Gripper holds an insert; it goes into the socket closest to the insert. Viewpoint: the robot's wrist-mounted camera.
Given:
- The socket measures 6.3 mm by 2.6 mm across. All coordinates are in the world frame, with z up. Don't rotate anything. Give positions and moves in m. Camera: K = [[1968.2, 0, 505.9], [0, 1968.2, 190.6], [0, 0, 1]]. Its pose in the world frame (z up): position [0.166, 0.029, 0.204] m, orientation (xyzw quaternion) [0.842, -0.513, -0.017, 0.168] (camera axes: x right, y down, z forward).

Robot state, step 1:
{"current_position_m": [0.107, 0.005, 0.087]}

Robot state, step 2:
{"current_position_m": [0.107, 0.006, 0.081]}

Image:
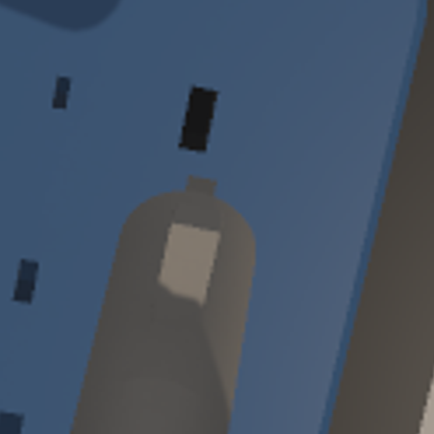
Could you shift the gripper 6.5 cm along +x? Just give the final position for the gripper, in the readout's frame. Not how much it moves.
[0.172, 0.006, 0.081]
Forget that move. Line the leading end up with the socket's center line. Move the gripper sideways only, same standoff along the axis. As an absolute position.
[0.107, 0.006, 0.081]
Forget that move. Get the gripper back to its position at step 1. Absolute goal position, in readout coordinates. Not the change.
[0.107, 0.005, 0.087]
